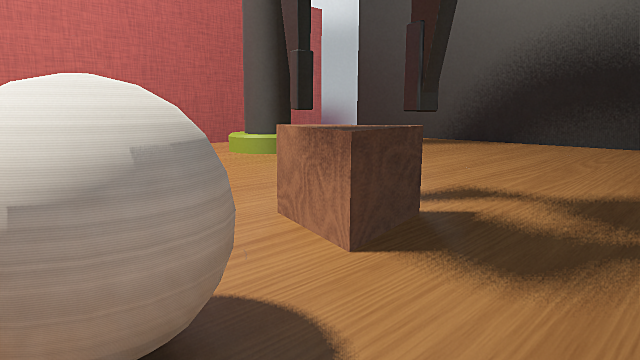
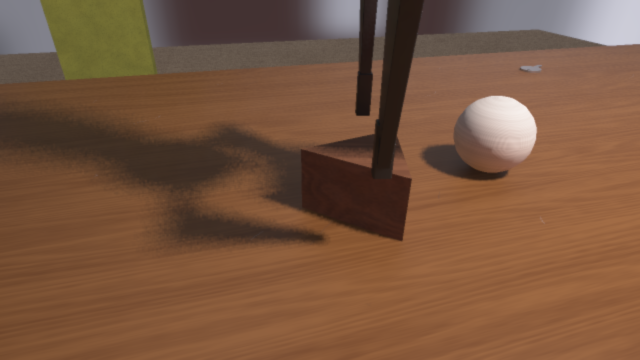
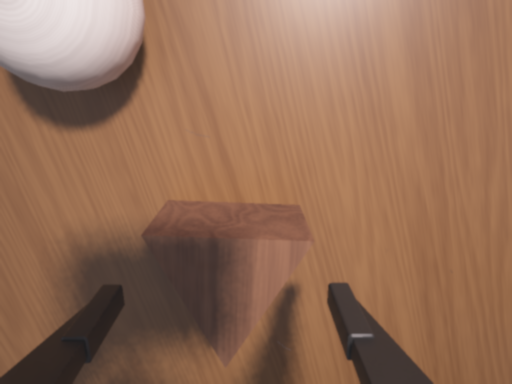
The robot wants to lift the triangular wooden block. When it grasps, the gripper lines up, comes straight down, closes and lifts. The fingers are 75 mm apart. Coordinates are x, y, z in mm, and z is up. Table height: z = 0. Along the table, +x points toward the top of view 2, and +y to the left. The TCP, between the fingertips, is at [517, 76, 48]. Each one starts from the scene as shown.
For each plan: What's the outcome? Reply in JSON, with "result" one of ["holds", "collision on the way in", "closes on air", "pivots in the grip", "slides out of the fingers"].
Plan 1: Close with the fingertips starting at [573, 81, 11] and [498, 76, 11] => {"result": "collision on the way in"}
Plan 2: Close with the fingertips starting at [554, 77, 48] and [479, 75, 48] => {"result": "closes on air"}
